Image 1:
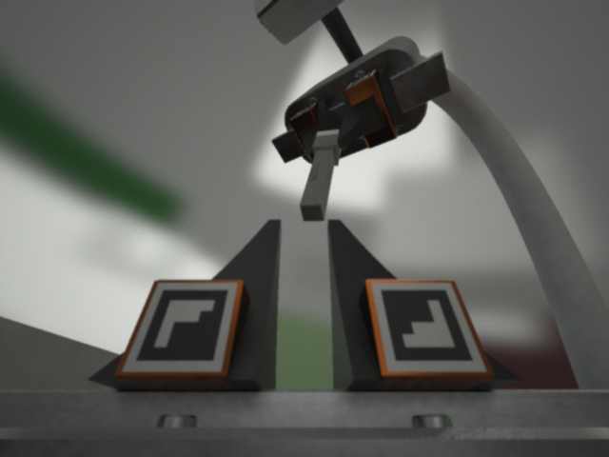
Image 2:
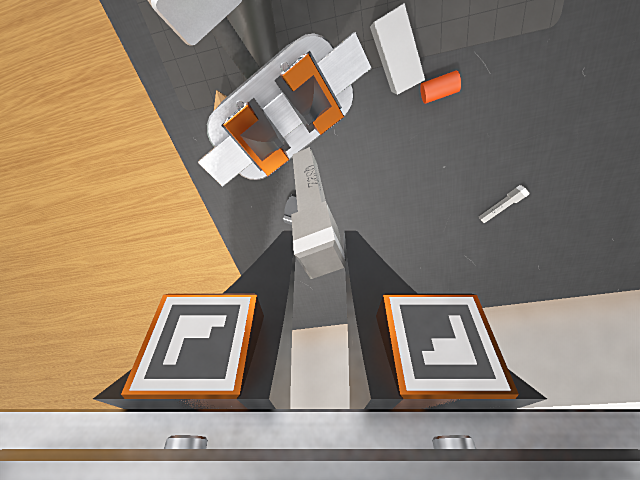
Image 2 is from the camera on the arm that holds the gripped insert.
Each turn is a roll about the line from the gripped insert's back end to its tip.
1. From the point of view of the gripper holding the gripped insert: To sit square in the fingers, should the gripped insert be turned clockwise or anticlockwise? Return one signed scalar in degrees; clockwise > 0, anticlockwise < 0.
21
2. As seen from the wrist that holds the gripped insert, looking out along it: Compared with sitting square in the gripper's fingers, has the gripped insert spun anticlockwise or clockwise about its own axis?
anticlockwise
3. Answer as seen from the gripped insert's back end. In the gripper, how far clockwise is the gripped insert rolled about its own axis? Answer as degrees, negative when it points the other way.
-21
